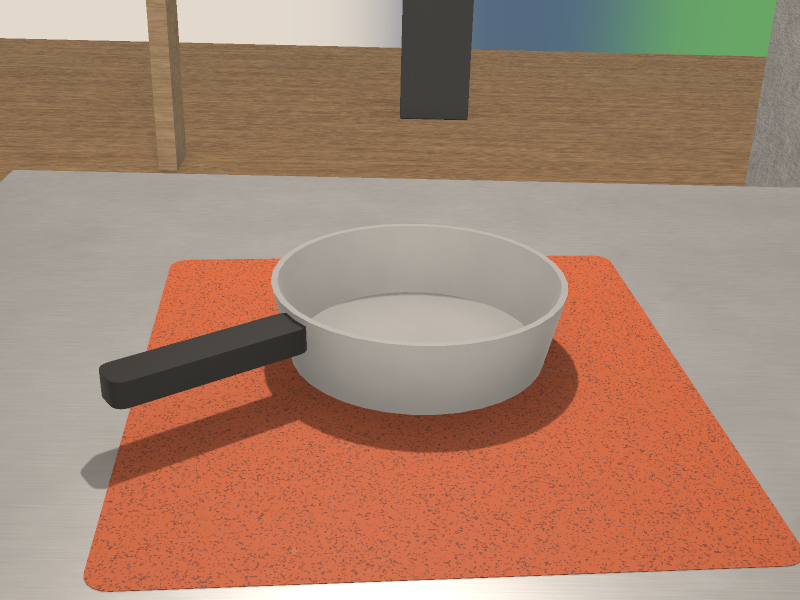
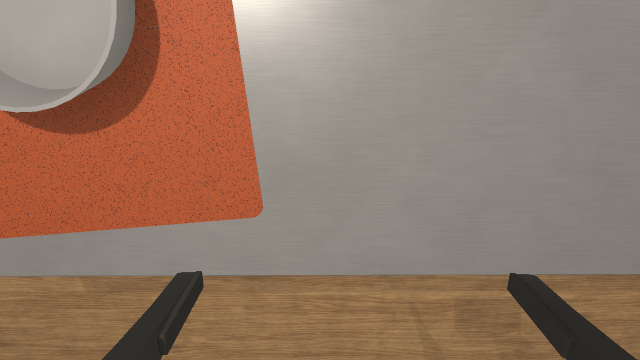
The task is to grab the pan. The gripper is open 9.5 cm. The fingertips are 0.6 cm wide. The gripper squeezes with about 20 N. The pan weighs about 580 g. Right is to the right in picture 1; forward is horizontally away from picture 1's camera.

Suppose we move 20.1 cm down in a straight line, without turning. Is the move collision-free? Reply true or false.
true
